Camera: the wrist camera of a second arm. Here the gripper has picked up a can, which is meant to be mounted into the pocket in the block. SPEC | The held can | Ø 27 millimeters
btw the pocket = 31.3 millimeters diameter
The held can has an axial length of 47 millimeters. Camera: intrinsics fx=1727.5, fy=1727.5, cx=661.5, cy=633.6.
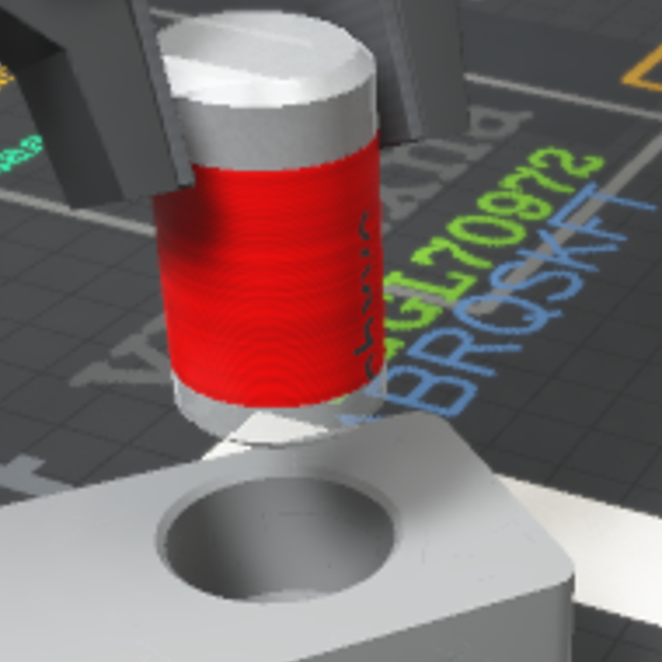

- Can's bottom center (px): (283, 402)
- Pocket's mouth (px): (280, 530)
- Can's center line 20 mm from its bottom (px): (272, 261)
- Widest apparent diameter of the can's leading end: 179 px
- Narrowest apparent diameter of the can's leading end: 89 px
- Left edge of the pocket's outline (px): (163, 538)
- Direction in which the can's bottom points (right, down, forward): [-0.07, 0.79, 0.61]
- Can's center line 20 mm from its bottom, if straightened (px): (272, 261)
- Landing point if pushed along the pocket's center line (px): (293, 533)
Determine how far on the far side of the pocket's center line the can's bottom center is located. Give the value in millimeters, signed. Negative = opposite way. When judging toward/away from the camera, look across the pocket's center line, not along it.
-0.9
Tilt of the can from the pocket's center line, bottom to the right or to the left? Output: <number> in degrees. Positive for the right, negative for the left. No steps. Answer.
0
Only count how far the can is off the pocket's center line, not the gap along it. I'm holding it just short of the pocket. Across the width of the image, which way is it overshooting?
To the right.
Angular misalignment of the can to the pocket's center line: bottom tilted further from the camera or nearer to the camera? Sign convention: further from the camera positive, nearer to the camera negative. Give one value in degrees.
0
